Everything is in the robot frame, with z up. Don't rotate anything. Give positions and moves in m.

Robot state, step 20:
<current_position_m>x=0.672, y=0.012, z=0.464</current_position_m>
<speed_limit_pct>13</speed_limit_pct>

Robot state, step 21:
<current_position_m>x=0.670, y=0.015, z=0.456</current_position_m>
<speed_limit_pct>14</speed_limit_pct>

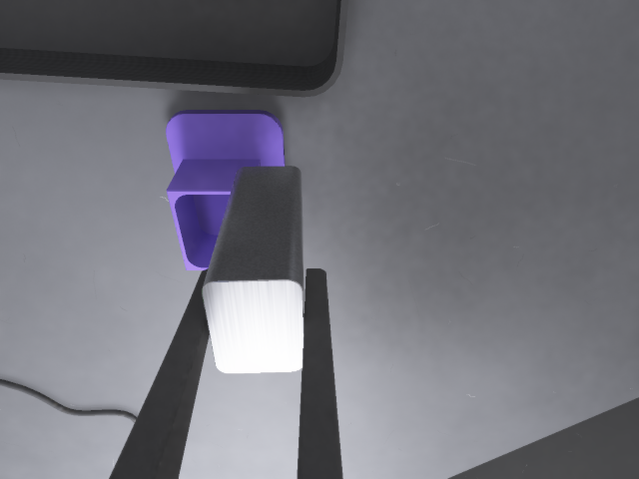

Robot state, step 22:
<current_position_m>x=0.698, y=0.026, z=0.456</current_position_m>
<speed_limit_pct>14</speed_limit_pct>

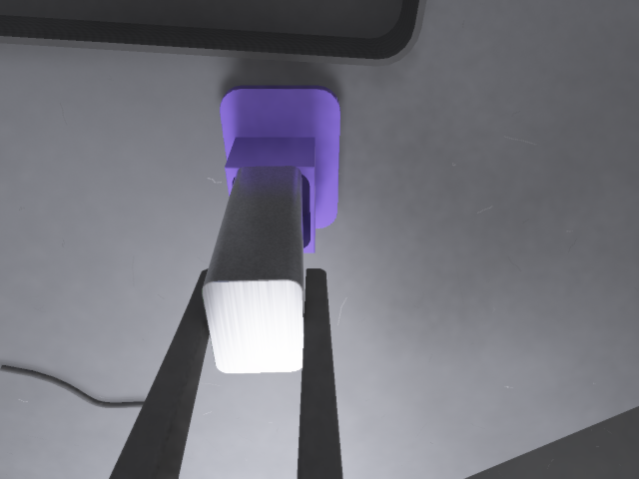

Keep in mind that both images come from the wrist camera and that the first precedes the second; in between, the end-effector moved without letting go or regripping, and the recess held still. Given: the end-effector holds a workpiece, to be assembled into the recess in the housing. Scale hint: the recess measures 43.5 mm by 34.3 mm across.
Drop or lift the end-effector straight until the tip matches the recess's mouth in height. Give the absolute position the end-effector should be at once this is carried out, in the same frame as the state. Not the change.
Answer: x=0.698, y=0.026, z=0.453
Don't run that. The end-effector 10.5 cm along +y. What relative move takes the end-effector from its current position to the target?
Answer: x=0.000, y=0.105, z=0.000
